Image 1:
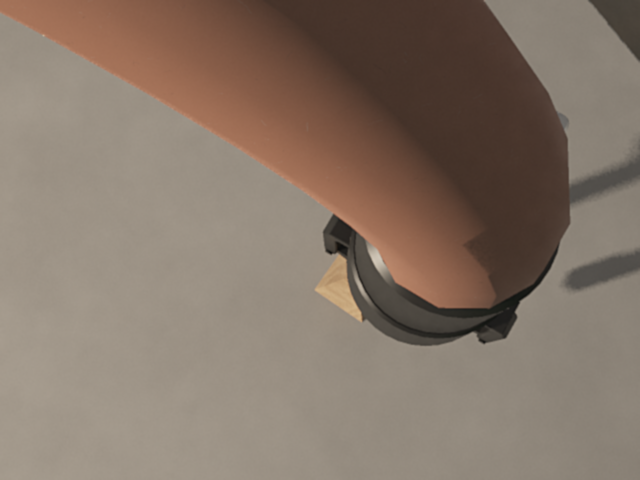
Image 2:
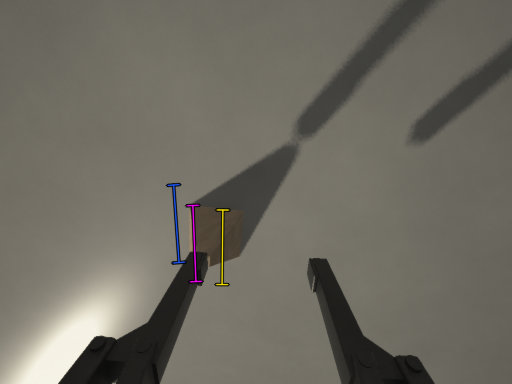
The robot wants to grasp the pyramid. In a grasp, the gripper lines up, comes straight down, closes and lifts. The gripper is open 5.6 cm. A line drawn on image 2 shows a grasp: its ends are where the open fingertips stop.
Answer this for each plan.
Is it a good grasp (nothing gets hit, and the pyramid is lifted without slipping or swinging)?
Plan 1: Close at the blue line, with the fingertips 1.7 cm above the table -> No.
